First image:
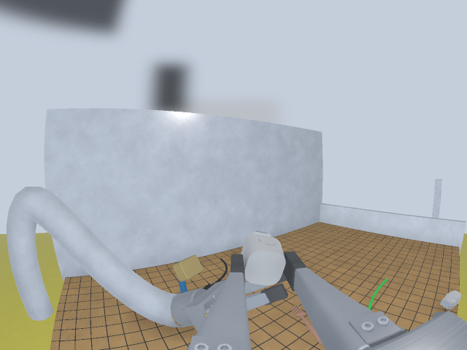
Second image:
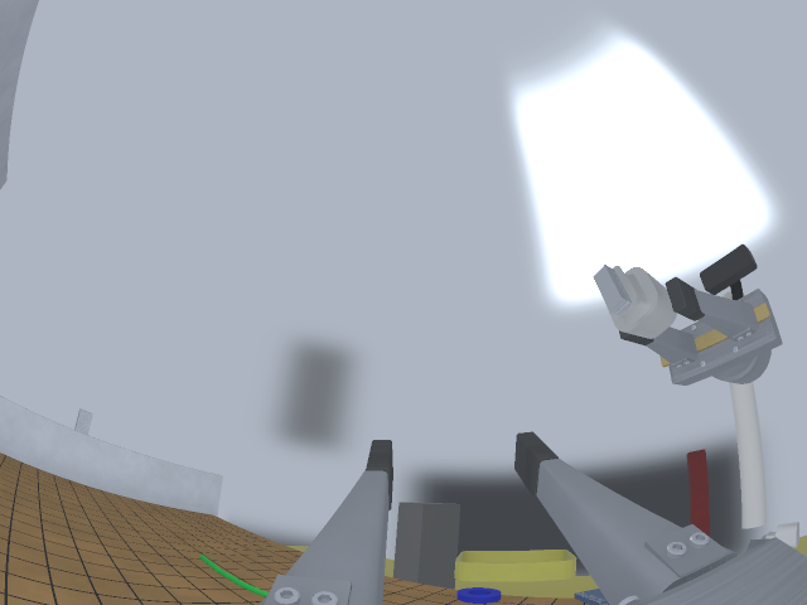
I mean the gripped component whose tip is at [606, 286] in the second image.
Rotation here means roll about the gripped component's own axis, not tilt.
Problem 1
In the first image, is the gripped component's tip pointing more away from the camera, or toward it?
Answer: Away
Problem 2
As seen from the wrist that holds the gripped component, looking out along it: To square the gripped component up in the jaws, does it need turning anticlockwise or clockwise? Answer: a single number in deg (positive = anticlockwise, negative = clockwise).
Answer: 14
